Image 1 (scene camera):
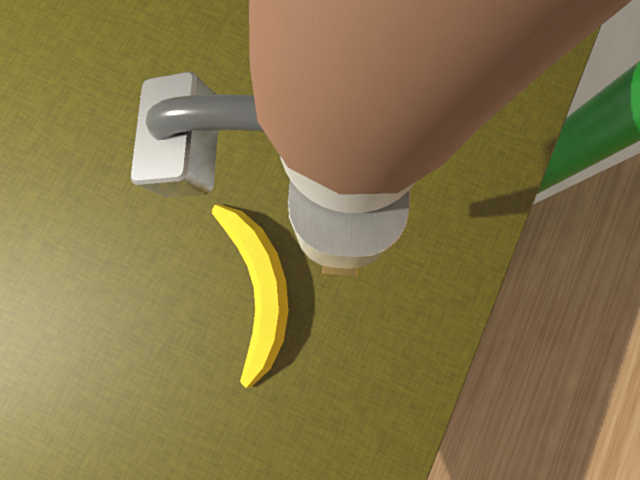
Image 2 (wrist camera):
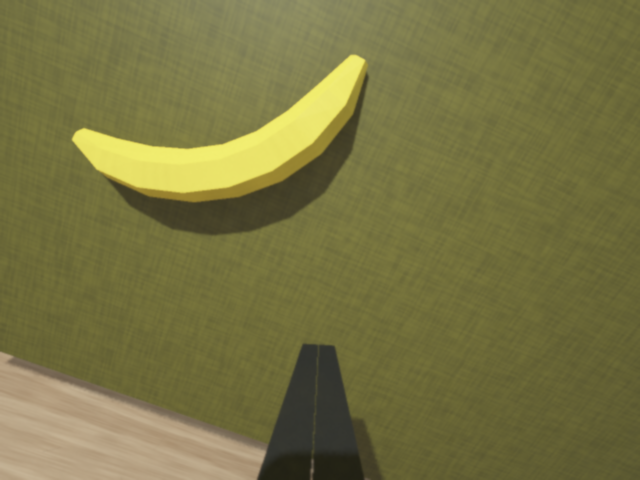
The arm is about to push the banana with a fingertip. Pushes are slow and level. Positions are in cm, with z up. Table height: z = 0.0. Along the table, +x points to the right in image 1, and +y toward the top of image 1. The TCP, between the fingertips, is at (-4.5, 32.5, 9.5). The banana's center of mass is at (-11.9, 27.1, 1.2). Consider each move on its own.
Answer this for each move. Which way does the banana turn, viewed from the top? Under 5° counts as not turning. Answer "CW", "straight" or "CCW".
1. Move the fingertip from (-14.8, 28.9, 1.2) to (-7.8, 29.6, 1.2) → CW
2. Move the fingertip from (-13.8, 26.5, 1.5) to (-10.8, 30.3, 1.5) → CW
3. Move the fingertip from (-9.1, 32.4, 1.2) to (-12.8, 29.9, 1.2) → CCW
